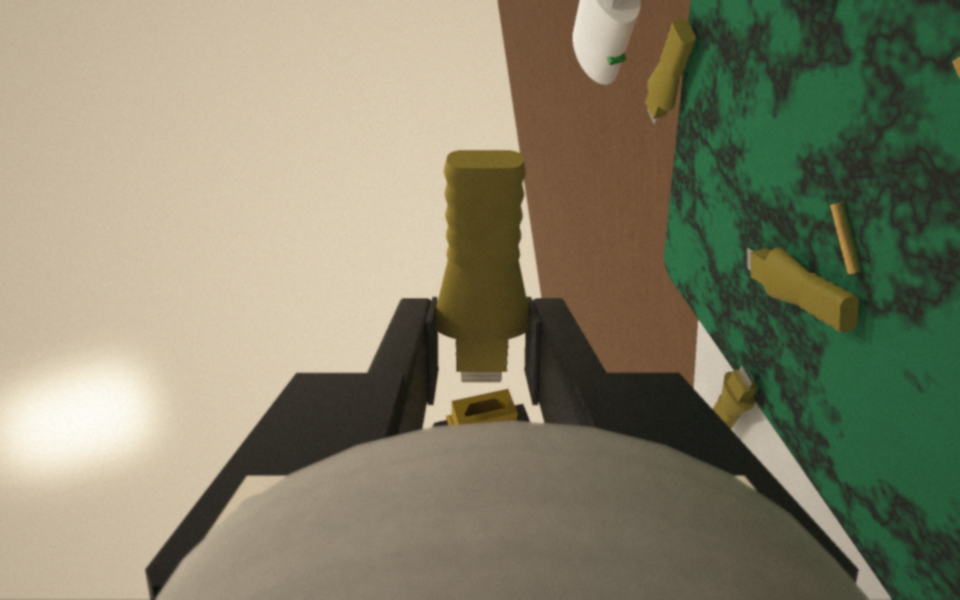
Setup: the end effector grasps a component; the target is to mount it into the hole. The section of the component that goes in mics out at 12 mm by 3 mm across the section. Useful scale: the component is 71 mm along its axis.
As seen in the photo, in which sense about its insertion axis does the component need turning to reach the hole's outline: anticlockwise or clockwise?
anticlockwise
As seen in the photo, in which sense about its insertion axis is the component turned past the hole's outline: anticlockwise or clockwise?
clockwise
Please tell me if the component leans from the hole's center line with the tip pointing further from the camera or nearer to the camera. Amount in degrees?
Nearer, 4.9°
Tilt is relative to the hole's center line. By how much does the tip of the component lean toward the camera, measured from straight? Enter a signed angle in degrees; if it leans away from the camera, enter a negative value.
4.9°
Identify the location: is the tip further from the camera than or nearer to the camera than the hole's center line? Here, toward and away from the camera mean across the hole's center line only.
Further
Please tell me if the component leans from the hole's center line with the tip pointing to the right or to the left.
Right
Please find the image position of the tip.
(481, 378)
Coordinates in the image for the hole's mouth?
(484, 406)
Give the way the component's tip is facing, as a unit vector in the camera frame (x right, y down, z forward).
[0.00, 0.75, 0.66]
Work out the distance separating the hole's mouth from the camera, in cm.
18.0 cm
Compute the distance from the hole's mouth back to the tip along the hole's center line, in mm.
8.0 mm
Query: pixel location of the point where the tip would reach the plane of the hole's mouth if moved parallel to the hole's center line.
(480, 394)
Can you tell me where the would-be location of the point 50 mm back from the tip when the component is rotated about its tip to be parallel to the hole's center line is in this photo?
(488, 250)
